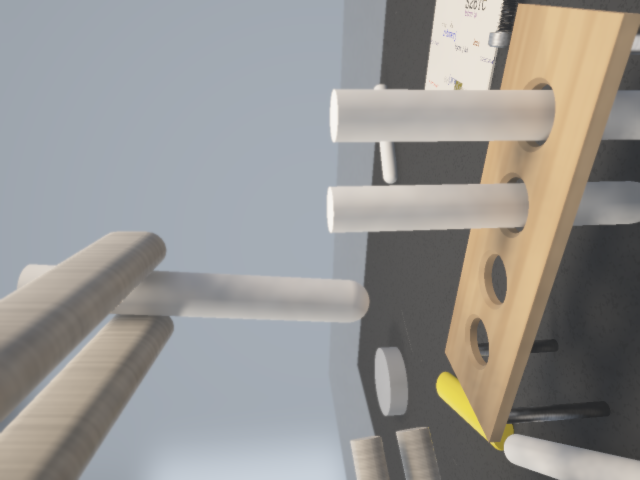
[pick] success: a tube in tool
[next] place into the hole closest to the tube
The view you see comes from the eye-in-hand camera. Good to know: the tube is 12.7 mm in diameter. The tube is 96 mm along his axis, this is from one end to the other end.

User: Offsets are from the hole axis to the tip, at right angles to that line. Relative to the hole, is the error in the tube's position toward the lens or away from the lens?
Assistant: Toward the lens

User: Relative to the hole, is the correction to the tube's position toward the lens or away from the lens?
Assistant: Away from the lens

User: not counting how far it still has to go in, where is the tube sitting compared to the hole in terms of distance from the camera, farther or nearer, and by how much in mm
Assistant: nearer, 1.9 mm

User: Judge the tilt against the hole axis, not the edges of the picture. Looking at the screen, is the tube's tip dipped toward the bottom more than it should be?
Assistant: Yes

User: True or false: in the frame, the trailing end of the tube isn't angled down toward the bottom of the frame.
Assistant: True

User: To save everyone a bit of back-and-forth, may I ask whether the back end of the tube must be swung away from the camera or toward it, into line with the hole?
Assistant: Away

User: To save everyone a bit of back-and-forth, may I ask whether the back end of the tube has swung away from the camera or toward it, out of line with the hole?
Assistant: Toward

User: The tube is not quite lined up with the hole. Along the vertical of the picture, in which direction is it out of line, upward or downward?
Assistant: Downward
